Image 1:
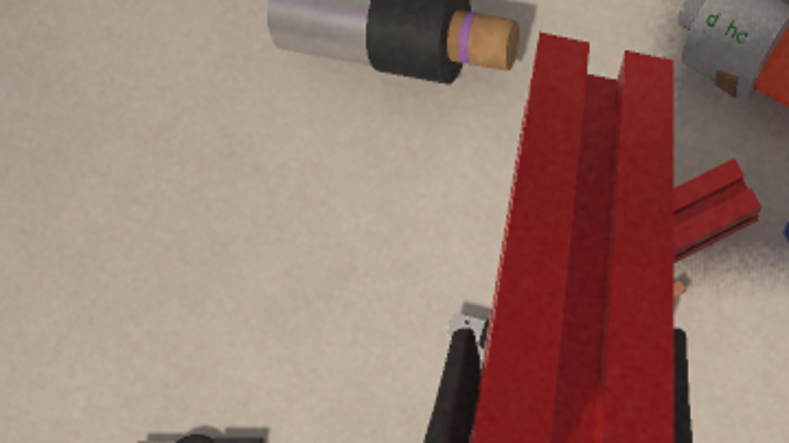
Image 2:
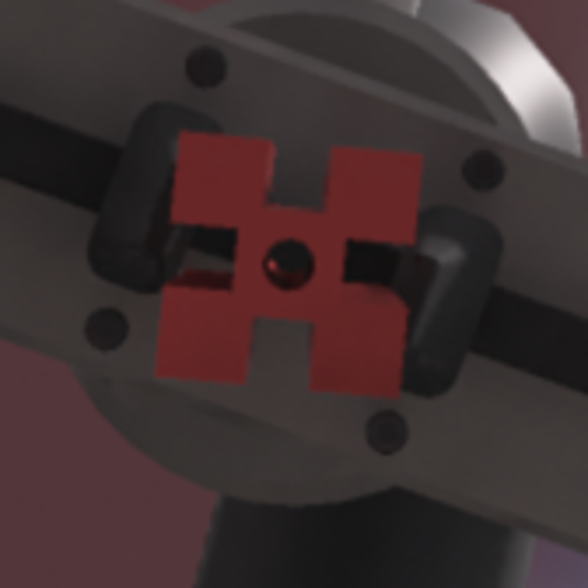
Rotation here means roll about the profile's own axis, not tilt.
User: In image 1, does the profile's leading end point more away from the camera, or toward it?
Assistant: Away
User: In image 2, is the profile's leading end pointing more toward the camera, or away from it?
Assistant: Toward
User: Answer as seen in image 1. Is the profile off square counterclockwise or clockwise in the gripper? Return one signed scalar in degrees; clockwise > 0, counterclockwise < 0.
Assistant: +15
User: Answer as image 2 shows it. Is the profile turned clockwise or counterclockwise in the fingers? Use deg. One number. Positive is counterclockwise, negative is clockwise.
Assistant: +15
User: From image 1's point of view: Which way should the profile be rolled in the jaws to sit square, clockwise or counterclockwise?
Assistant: Counterclockwise
